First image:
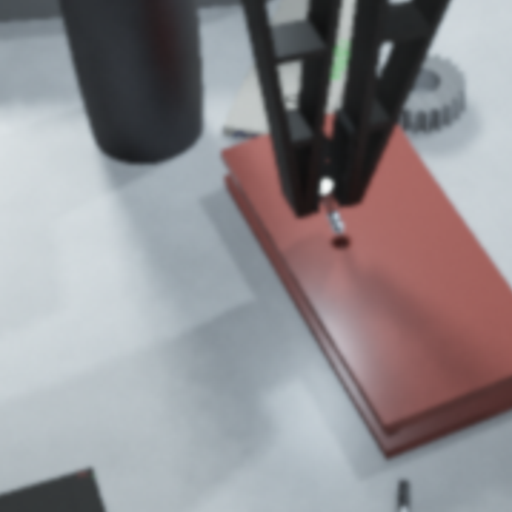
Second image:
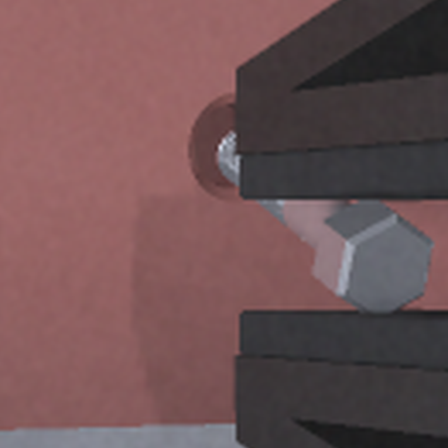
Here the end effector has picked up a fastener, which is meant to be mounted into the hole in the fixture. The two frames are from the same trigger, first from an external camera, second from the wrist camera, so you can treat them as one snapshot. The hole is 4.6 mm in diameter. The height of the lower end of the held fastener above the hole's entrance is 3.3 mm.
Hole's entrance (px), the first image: (341, 242)
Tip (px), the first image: (338, 229)
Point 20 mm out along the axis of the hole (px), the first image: (337, 187)
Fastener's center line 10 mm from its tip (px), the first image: (328, 204)
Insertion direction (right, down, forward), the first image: [-0.01, 0.73, 0.69]
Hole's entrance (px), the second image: (237, 147)
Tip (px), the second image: (242, 153)
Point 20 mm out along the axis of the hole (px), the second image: (430, 196)
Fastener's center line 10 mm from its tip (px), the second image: (323, 218)
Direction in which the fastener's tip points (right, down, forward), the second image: [-0.36, -0.35, 0.86]
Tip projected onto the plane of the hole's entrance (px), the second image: (213, 146)
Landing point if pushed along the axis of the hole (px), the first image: (339, 238)
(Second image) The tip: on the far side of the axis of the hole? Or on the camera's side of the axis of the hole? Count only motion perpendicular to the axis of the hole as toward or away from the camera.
Camera's side
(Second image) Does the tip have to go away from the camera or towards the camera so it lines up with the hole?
Away
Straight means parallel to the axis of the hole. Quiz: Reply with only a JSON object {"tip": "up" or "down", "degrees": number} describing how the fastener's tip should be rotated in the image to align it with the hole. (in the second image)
{"tip": "down", "degrees": 11.9}
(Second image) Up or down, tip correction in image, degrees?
Down 11.9°
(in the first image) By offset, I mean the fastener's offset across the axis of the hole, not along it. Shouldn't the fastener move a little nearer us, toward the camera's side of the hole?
Yes
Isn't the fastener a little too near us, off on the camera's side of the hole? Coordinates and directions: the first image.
No
